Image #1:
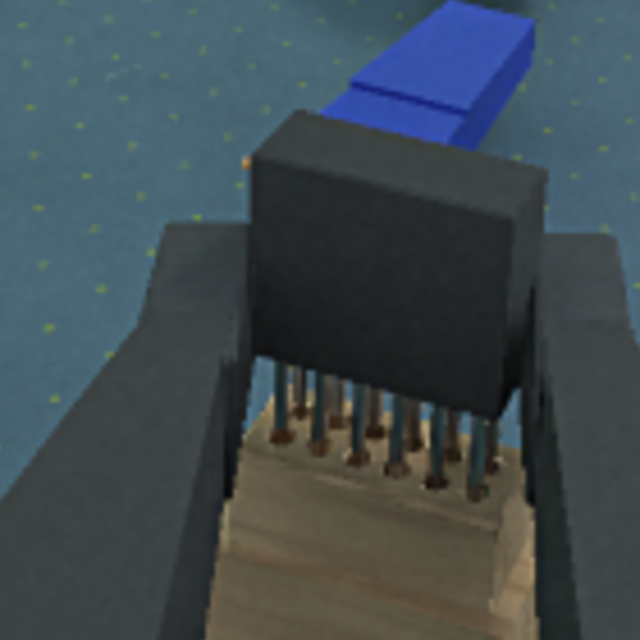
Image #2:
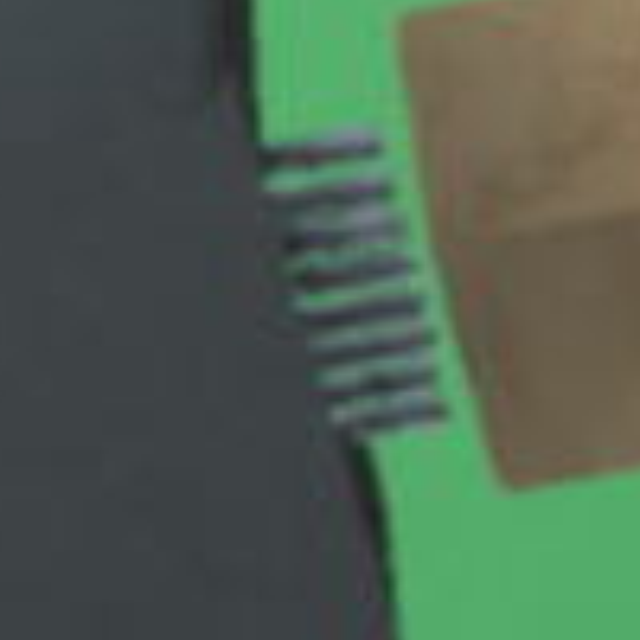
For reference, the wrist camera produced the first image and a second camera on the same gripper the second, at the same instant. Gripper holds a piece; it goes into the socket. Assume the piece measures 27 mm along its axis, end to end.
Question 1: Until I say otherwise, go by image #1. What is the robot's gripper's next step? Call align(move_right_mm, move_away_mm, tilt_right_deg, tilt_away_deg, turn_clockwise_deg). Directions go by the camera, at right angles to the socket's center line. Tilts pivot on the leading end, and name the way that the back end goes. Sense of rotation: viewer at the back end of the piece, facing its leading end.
align(0.1, 0.2, 0, 0, 0)
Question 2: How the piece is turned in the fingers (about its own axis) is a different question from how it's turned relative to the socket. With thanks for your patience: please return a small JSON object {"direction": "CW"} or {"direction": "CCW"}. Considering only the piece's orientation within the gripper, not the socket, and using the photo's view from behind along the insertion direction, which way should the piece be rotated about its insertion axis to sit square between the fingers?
{"direction": "CCW"}
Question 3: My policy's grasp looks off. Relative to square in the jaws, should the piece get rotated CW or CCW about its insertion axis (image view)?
CCW
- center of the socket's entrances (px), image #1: (385,450)
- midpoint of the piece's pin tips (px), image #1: (385,439)
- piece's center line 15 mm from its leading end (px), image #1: (393,290)
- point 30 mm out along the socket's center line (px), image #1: (401,142)
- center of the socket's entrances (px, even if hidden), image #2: (447,273)
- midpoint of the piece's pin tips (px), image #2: (417,282)
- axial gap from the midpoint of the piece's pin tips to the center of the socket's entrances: 1.2 mm
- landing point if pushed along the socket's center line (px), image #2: (448,277)
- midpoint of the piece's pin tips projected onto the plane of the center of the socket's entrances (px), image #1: (384,451)
